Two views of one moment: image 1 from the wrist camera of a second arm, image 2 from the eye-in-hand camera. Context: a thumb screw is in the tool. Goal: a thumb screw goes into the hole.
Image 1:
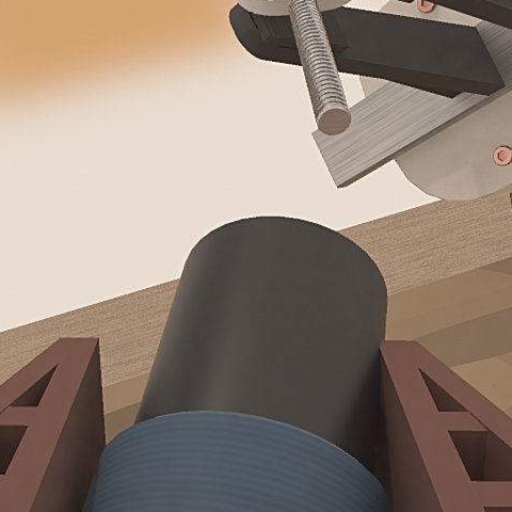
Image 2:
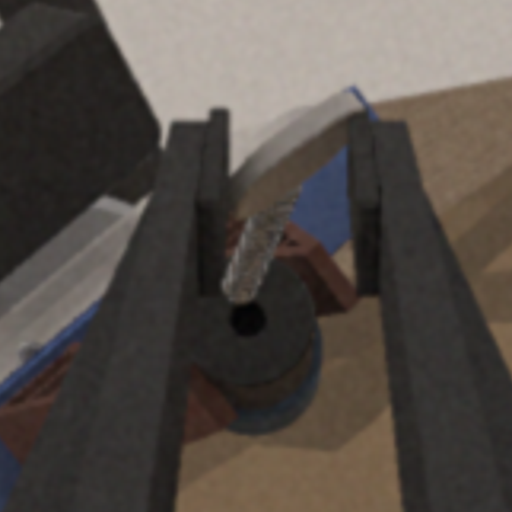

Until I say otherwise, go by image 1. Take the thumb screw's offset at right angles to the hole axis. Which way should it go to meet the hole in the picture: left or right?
Left
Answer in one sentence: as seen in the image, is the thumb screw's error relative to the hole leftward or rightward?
Its error is rightward.
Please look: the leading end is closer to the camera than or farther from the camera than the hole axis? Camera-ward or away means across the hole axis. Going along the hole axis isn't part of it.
farther
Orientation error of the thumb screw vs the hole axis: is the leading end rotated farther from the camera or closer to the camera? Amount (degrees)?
2° closer
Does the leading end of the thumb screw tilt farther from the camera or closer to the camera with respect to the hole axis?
closer
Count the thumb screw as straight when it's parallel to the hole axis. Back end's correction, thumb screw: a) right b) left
a
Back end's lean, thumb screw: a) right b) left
b
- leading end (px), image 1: [334, 121]
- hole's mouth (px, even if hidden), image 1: [283, 290]
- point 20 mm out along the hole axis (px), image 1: [310, 152]
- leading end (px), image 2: [239, 287]
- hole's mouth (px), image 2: [248, 318]
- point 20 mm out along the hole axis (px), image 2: [243, 283]
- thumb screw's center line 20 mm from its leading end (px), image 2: [271, 212]
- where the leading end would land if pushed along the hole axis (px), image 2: [246, 335]
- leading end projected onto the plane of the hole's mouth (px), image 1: [302, 304]
